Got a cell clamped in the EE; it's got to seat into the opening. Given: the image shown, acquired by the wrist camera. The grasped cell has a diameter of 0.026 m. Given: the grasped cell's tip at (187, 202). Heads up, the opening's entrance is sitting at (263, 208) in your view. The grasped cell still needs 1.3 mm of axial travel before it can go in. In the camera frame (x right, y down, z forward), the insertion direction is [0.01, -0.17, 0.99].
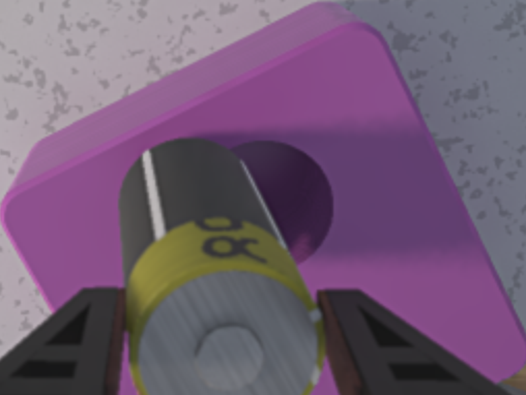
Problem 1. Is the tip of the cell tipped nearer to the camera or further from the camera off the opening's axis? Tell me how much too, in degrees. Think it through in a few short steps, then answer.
If it were straight, the cell would be seen about 21° from end-on
It's seen about 24° from end-on
Its rear end leans 24 - 21 = 3° further from the camera, so its tip points nearer to the camera
Final answer: 3° nearer
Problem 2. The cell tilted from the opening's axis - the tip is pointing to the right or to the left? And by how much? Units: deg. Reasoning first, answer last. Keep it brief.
Tip at (187, 202)
50 mm back along its center line: (228, 354)
If it were straight, that would be at (193, 343)
The difference has a component of 32.6 px to the right
At about 7.73 px/mm, that's 32.6 / 7.73 = 4.2 mm
Its rear end leans asin(4.2 / 50) = 5° that way, so its tip points to the left
Final answer: 5° left
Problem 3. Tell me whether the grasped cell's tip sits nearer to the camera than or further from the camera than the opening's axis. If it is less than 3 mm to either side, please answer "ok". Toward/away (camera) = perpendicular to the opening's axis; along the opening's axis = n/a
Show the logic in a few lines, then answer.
Tip at (187, 202), opening at (263, 208)
Gap along the axis ≈ 1.3 mm
Pushed straight in, it lands at (186, 199)
Its miss has a component of 20.8 px nearer to the camera
Scale that way ≈ 4.99 px/mm
Offset = 20.8 / 4.99 = 4.2 mm
Final answer: nearer
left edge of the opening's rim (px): (193, 219)
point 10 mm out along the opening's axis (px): (269, 229)
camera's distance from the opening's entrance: 16.1 cm
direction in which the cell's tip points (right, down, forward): [-0.08, -0.20, 0.98]
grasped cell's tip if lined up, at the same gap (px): (263, 210)
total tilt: 6°
